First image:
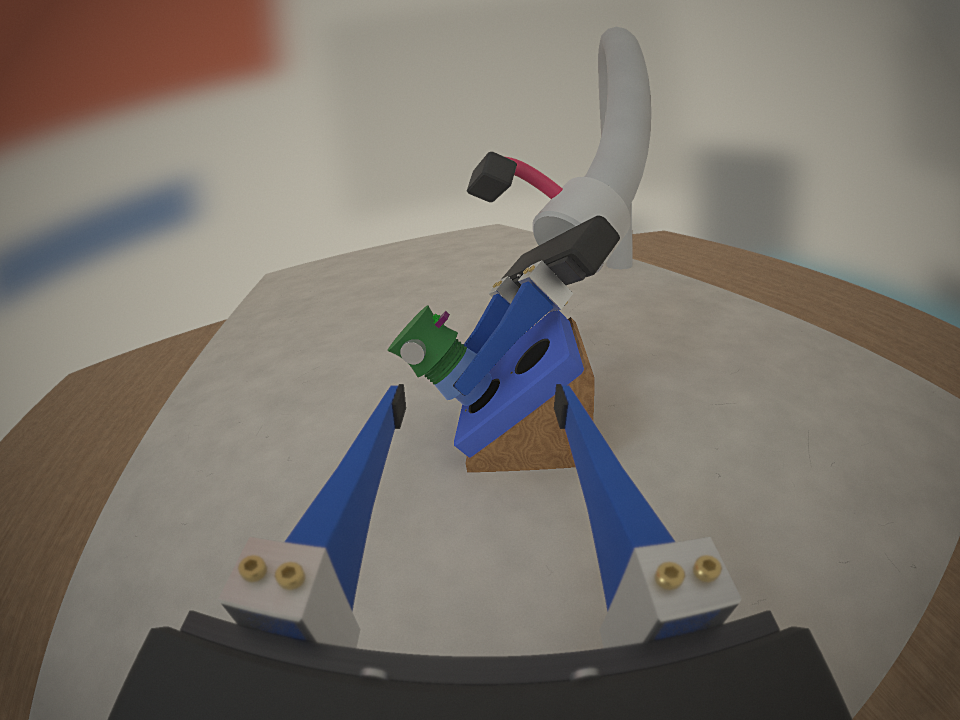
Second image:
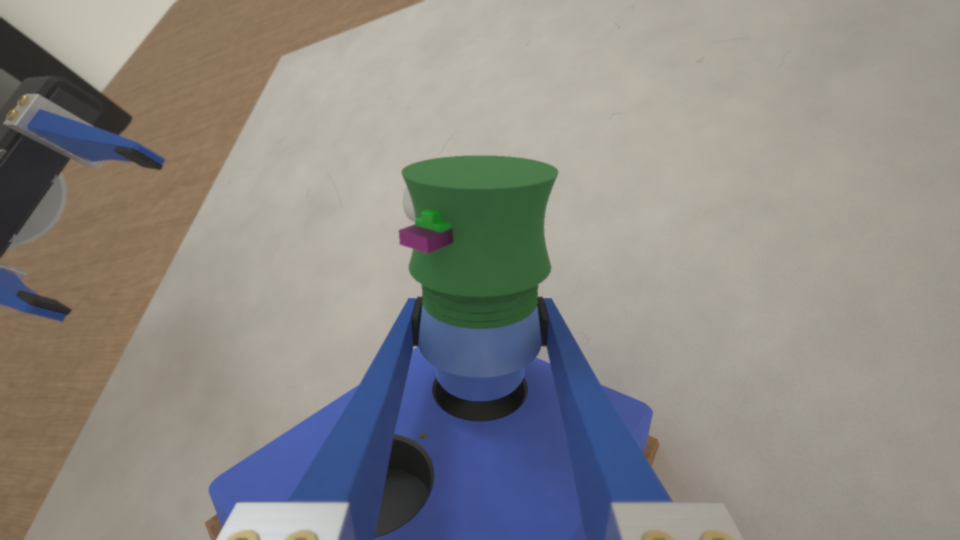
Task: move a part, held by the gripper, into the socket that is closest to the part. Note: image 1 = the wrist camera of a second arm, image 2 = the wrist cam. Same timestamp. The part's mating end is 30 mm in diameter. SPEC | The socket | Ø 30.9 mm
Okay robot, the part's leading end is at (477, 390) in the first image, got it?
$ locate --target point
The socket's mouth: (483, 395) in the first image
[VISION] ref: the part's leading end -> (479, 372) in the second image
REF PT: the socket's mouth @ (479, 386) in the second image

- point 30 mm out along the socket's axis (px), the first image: (454, 369)
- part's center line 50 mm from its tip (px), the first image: (426, 345)
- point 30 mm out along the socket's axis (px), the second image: (479, 310)
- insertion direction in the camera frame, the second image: [0.00, 0.91, 0.42]
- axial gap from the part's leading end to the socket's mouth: 6.1 mm
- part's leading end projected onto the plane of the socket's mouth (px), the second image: (479, 386)
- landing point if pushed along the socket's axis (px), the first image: (483, 395)
